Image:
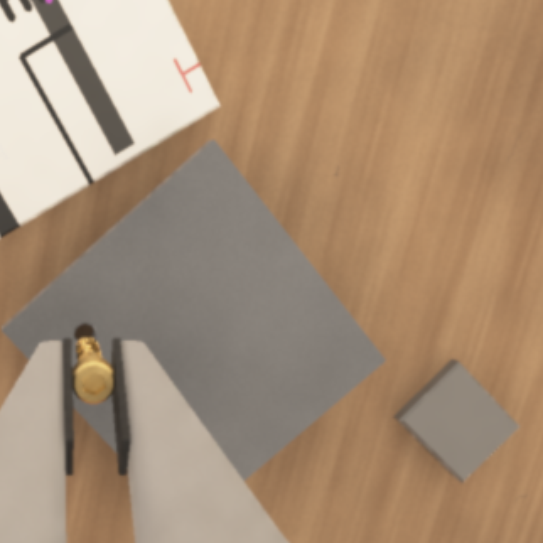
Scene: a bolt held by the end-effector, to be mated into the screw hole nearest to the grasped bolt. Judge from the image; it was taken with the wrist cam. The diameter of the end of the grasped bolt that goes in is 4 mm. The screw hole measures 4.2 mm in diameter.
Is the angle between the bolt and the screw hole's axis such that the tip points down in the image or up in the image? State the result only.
Up
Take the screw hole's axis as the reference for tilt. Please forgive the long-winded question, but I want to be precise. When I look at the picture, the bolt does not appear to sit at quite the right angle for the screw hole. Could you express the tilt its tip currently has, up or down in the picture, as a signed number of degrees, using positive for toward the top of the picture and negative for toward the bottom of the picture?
+2.4°
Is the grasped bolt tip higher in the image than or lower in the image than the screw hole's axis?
Higher
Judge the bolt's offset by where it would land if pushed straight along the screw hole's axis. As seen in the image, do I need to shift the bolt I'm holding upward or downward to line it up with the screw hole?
downward
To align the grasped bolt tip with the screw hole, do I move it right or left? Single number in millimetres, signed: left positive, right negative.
-2.1
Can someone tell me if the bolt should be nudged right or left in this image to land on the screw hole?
It should be nudged right.
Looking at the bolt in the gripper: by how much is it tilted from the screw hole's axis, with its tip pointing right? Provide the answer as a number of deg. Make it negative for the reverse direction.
4.4
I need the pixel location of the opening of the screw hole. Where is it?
(85, 335)
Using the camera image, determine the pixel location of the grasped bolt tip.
(87, 347)
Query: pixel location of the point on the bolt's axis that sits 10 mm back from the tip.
(90, 364)
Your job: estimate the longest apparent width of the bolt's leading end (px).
24
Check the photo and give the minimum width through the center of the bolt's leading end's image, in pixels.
23
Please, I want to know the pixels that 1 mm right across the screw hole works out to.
5.1
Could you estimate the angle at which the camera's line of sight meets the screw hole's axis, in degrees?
13.0
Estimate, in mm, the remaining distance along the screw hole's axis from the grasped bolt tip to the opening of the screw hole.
Hard to tell from nearly end-on: about 18 to 33 mm. A side view would settle it.
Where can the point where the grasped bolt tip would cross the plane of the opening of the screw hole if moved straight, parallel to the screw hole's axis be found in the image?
(74, 326)
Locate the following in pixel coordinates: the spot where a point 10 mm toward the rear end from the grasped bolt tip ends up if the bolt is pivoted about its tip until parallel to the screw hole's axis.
(95, 361)
